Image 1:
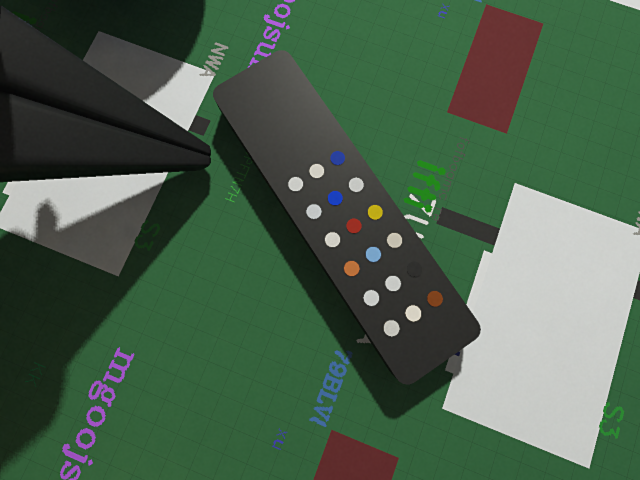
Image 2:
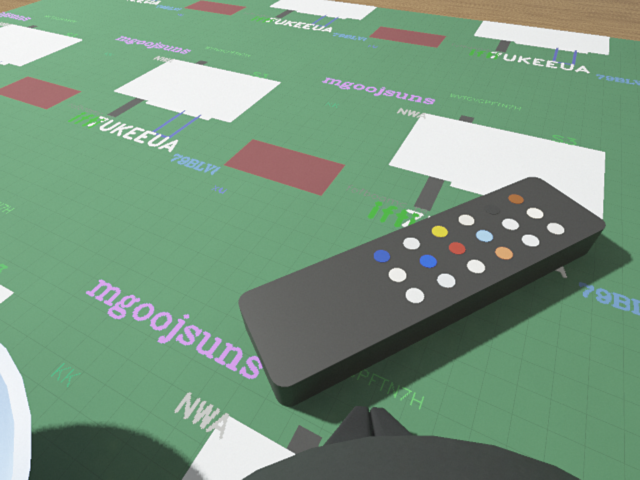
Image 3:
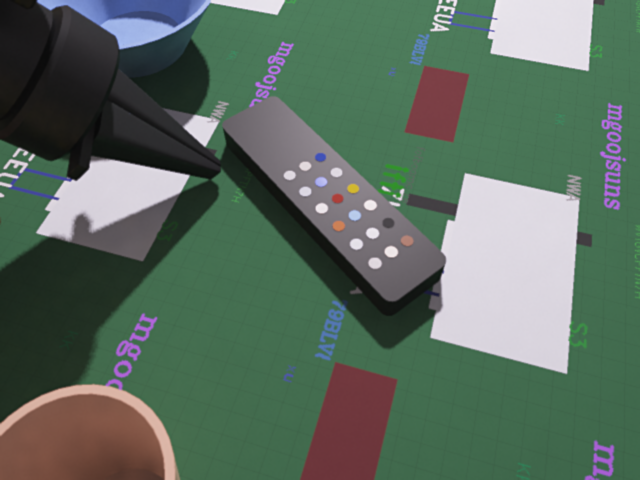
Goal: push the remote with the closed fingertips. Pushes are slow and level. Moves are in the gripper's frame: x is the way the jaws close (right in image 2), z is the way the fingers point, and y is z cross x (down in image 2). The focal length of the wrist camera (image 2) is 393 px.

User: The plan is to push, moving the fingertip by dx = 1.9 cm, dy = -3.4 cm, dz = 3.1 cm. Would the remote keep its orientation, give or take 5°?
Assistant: No

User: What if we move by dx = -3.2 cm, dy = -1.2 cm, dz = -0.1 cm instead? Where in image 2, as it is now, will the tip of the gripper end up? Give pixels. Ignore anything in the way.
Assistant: (278, 379)

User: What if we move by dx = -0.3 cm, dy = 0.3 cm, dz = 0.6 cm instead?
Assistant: (359, 420)
